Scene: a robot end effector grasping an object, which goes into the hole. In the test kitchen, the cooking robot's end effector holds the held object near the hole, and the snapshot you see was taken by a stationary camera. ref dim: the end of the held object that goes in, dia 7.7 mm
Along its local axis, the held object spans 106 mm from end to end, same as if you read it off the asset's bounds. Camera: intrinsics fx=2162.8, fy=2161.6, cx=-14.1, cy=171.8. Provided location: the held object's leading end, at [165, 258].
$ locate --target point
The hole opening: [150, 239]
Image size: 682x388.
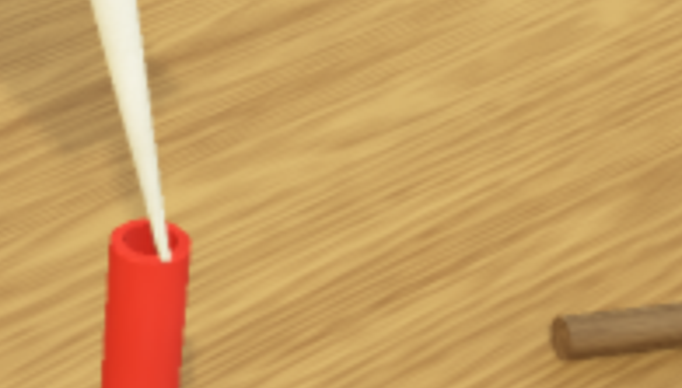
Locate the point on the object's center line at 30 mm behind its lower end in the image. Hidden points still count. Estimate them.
[130, 84]
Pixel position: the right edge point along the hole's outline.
[178, 241]
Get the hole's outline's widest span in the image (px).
56 px
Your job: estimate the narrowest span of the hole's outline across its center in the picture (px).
31 px
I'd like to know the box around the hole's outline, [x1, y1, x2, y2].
[122, 224, 178, 255]
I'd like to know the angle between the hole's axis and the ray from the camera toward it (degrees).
56 degrees
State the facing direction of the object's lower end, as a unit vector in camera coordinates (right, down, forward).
[0.21, 0.91, 0.37]
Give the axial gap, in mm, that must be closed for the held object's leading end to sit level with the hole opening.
2 mm
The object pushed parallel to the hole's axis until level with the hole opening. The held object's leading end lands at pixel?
[164, 266]
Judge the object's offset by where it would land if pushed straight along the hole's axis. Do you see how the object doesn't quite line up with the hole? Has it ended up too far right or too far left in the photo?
It's ended up too far right.
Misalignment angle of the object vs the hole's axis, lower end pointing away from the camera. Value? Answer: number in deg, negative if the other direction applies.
-9
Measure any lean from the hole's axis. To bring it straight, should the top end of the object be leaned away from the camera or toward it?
Lean it 9 degrees toward the camera.
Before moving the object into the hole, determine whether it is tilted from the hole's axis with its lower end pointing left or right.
Right
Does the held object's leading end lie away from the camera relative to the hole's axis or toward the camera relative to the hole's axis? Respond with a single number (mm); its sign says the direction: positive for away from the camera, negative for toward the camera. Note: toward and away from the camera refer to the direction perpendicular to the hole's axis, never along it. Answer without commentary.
-7
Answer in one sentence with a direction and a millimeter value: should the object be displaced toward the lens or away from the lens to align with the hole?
It should be displaced 7 mm away from the lens.
